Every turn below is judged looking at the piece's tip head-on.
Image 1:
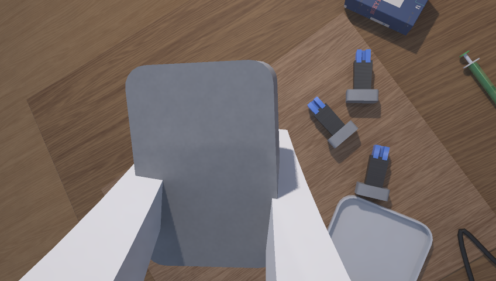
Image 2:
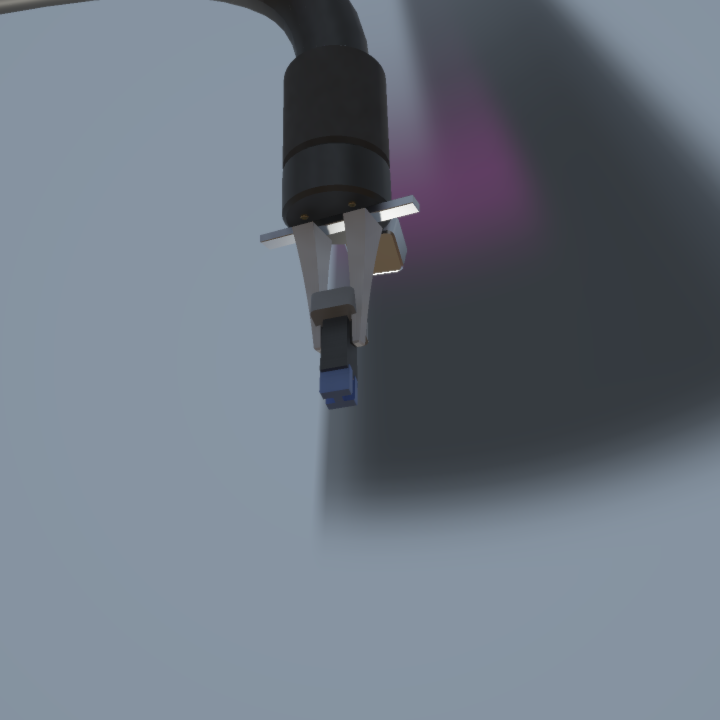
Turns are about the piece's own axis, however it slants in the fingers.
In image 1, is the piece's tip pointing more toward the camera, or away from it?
away

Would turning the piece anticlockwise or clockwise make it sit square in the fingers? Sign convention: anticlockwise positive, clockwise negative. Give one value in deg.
8
